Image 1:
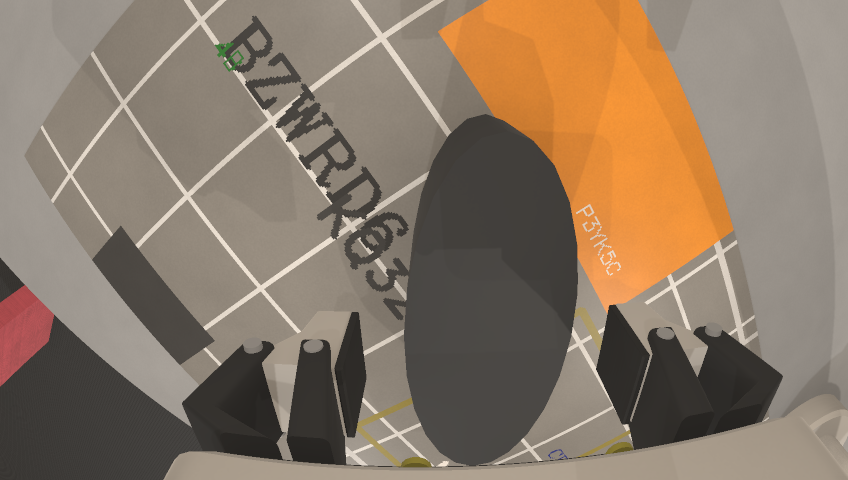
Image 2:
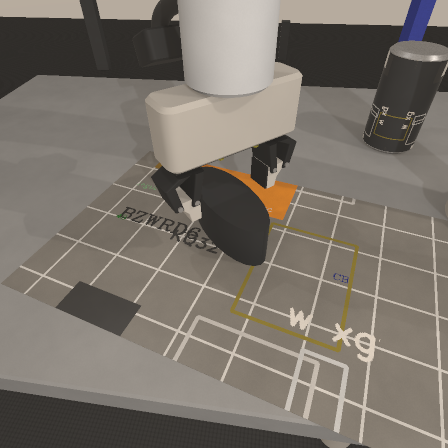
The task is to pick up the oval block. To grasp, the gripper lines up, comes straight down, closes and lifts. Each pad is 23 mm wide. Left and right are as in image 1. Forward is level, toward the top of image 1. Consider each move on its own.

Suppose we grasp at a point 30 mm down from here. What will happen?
It's held firmly, and lifts cleanly.

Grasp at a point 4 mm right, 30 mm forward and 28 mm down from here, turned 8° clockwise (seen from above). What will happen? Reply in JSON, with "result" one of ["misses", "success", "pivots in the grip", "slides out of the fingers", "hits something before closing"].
{"result": "success"}

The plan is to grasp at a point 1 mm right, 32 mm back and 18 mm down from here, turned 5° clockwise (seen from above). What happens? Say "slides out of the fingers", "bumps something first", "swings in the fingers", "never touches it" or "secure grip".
secure grip
